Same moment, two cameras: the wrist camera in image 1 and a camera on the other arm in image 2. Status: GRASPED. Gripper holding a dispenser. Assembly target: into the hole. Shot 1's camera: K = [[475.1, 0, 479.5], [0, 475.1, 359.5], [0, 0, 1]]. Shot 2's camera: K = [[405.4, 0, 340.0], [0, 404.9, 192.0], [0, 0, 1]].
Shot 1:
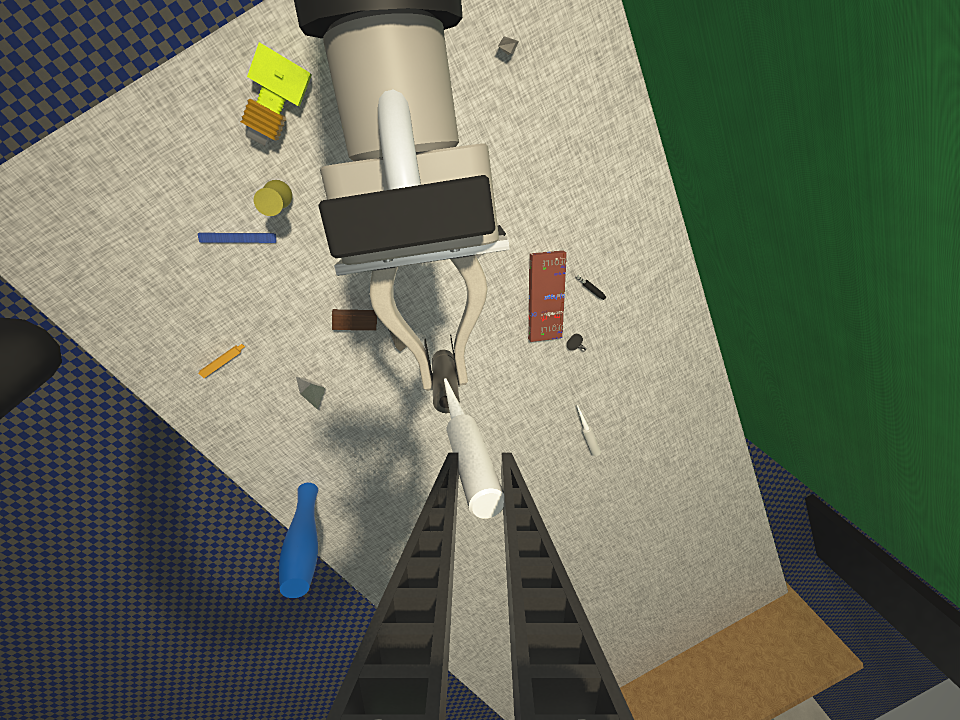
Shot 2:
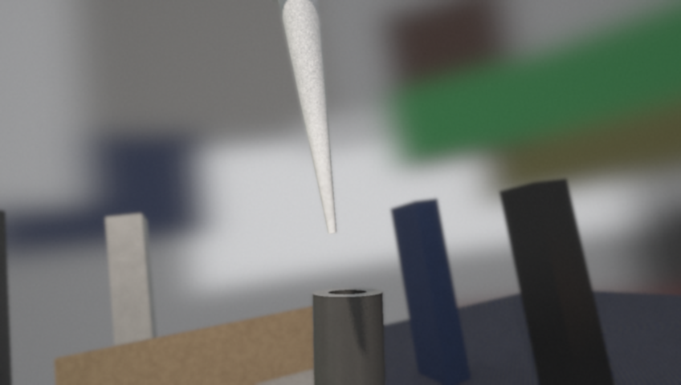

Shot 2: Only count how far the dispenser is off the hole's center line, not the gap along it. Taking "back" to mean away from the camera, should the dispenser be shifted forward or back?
back
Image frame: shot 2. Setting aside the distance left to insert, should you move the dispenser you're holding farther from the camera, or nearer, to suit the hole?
Farther
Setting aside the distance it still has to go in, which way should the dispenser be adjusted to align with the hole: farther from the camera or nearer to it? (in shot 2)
Farther
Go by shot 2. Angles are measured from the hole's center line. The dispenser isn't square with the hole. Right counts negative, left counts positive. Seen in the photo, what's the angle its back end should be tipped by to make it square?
-7°
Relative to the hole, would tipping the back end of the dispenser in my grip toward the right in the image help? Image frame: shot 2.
Yes
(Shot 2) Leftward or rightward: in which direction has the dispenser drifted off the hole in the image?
Leftward
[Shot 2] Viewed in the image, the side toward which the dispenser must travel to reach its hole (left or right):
Right
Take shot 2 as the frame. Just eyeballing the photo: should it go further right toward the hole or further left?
It should go further right.
